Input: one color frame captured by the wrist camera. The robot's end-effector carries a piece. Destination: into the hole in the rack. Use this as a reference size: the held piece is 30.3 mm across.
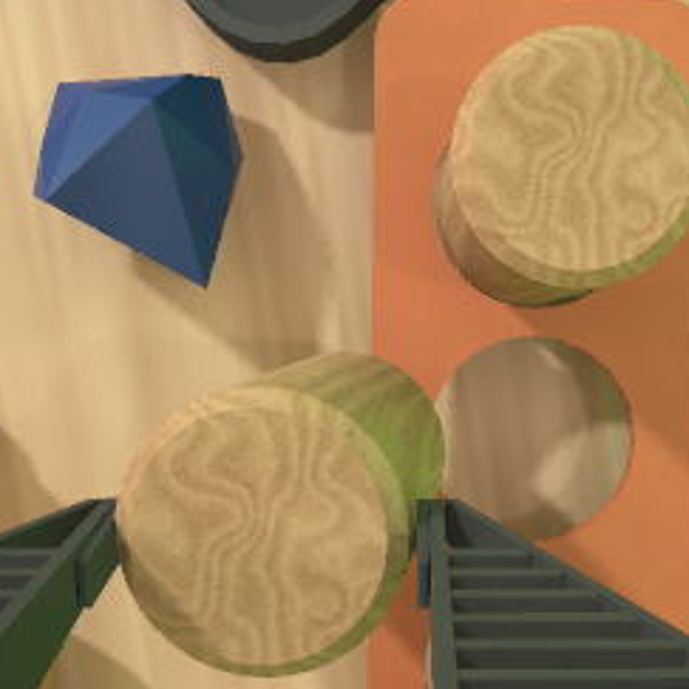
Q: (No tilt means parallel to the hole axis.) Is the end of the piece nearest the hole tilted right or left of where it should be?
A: right
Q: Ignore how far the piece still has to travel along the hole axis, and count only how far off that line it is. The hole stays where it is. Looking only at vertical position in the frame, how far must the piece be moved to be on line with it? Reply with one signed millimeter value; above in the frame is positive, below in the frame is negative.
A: +1.1 mm
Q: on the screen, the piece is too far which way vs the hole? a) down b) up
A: a
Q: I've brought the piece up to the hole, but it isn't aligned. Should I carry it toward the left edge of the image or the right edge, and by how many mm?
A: The right edge, 28.7 mm
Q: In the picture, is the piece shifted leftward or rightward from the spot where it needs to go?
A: It's shifted leftward.
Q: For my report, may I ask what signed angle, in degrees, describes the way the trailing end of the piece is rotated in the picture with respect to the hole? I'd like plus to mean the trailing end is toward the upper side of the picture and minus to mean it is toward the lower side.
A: -3°
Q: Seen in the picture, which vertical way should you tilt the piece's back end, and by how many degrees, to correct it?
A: Up, 3°
